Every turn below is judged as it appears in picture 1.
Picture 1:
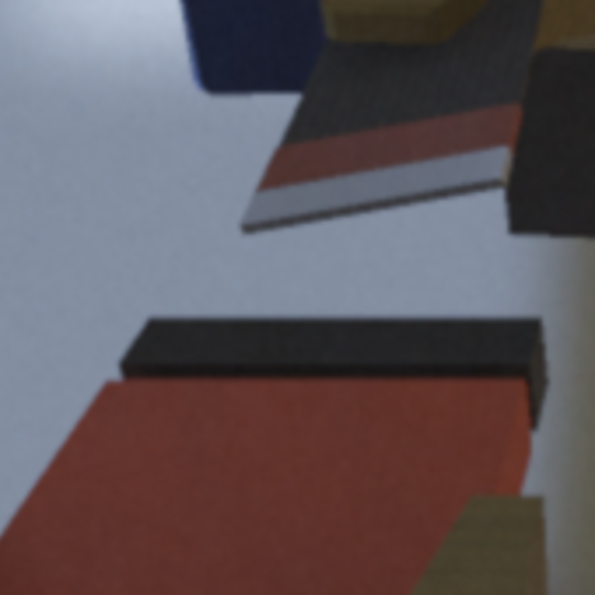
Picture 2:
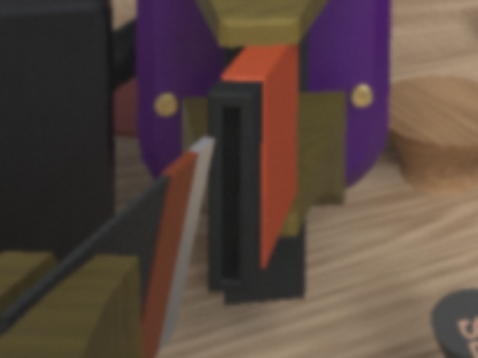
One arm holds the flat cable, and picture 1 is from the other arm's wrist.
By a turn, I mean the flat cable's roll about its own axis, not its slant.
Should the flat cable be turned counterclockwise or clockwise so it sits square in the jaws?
Clockwise

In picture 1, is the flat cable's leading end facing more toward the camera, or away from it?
Toward
